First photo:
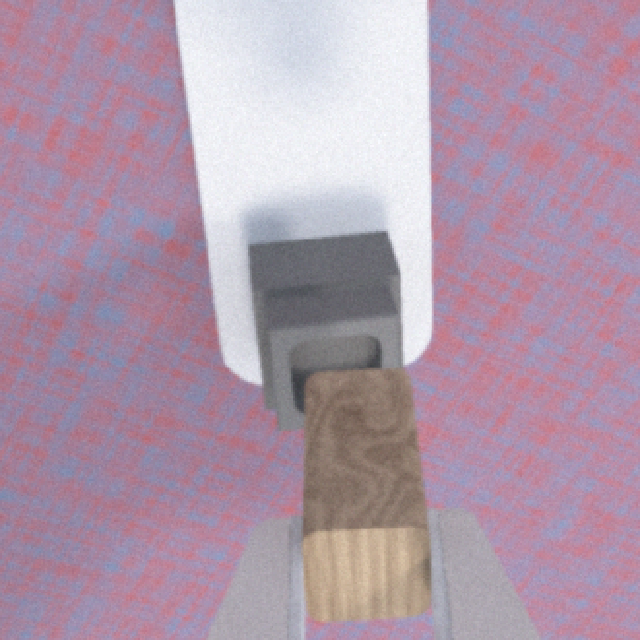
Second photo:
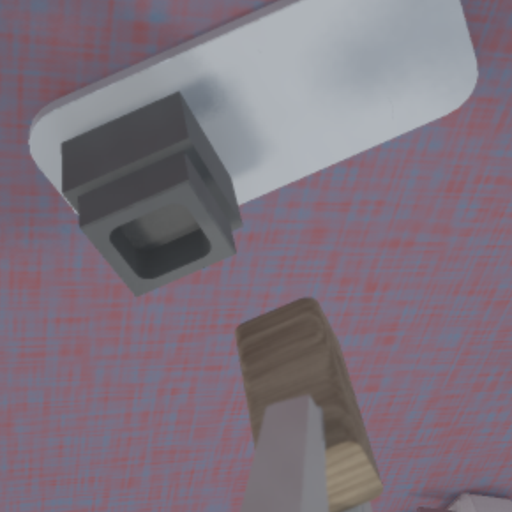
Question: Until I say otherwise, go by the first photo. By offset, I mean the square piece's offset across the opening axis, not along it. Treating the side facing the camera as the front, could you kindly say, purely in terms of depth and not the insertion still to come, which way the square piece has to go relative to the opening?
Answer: Toward the back
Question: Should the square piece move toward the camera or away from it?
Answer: away
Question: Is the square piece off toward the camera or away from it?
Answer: toward
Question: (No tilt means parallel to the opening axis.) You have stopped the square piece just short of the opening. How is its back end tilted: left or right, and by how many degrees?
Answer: Left, 6°
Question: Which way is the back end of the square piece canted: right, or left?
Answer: It's canted left.
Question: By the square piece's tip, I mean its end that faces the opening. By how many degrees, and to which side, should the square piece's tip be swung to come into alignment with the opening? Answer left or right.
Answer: 6 degrees, left
